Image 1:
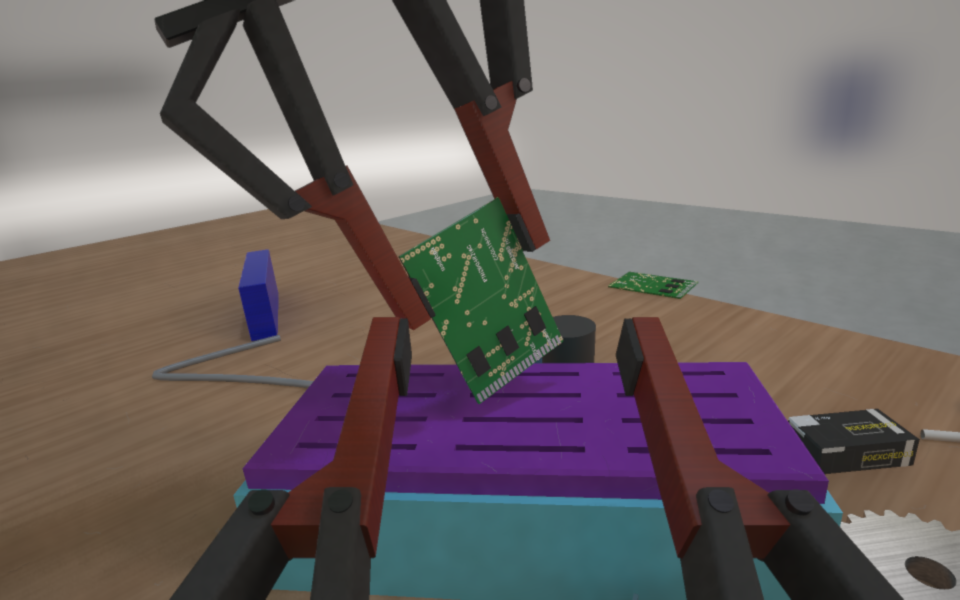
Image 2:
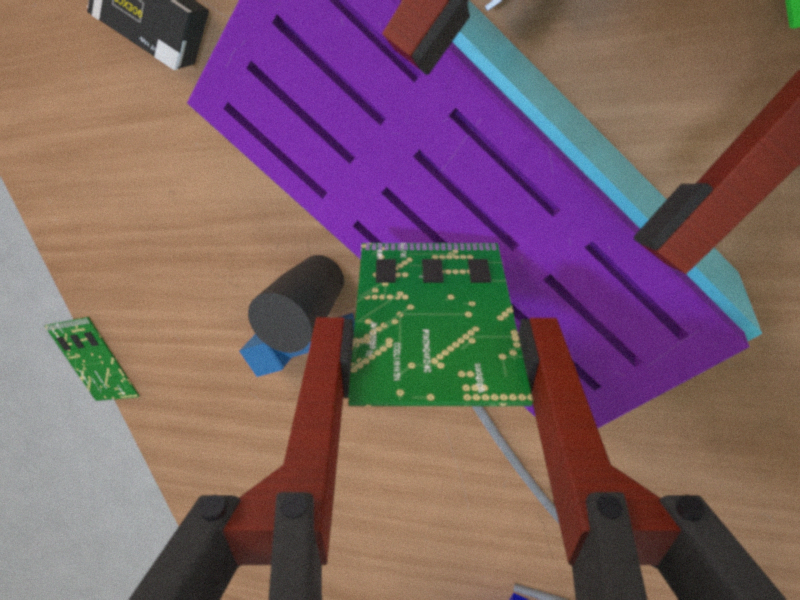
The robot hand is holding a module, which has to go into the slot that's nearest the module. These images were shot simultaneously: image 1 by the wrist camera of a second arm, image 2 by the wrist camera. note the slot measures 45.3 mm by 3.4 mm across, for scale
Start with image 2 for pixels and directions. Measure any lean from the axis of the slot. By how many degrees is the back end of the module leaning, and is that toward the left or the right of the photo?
17.7°, toward the right.
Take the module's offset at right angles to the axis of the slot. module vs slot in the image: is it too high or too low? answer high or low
high
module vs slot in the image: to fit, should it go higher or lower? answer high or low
low
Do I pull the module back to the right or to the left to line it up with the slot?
left
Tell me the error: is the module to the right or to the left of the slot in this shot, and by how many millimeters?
To the right, 2.4 millimeters
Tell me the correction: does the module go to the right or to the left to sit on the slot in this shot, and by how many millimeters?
To the left, 2.4 millimeters
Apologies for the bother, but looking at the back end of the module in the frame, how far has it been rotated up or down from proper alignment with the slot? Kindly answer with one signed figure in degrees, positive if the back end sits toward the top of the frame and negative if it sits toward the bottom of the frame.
-10.1°
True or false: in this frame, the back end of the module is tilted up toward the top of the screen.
False
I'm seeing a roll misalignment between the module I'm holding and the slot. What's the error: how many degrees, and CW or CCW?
37.6° CCW
